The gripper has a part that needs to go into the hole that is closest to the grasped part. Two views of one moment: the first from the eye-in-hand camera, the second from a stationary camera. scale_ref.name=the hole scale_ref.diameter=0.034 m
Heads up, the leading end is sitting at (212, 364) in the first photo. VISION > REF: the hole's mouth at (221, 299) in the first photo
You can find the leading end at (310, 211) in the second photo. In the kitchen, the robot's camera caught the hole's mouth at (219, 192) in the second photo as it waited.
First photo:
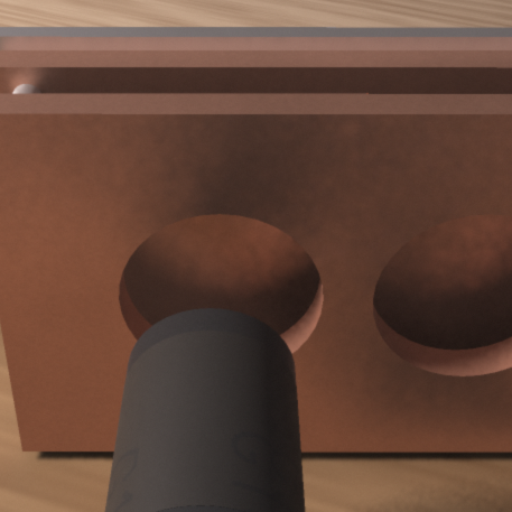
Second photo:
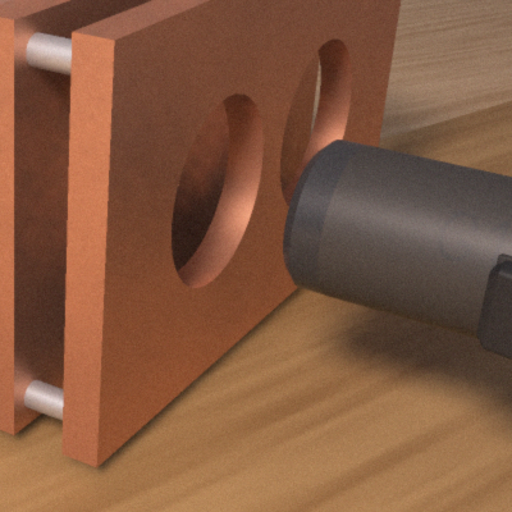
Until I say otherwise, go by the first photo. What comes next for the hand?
It's lined up and straight, so slide it straight in.
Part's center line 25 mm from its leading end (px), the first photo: (206, 499)
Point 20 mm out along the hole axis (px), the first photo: (218, 384)
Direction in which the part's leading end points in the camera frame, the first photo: [0.00, -0.52, 0.85]
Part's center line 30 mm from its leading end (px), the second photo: (492, 258)
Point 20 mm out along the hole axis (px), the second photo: (328, 220)
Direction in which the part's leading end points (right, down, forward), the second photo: [-0.84, -0.29, 0.46]
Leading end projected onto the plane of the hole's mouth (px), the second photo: (217, 188)
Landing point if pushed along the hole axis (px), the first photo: (215, 294)
